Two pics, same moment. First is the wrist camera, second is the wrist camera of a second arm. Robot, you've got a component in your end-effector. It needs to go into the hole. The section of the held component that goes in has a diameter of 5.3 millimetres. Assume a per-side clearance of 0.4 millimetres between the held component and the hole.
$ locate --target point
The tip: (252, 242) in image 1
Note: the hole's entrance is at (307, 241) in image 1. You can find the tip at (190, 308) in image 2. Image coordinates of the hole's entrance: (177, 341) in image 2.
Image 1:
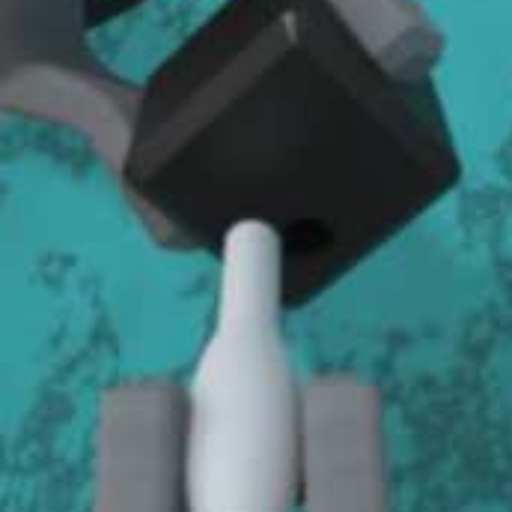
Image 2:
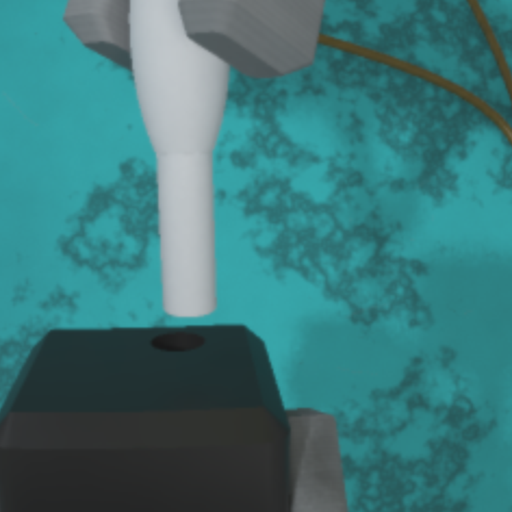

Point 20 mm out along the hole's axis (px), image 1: (312, 359)
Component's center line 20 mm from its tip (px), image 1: (247, 370)
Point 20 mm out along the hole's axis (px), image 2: (170, 162)
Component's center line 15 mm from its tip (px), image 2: (184, 159)
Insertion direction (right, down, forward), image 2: [0.03, 0.99, 0.15]
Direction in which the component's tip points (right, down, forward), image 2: [0.03, 0.99, 0.15]
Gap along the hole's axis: 6.1 mm
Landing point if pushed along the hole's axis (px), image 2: (192, 364)
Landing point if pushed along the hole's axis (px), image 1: (253, 210)

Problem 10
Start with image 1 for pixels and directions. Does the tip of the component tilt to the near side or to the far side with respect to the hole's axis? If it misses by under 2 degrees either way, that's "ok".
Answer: ok

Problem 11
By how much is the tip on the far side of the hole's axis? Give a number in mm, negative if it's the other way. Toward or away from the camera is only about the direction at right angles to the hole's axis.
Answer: -3.9

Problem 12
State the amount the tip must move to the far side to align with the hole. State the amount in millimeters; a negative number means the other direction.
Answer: +3.9
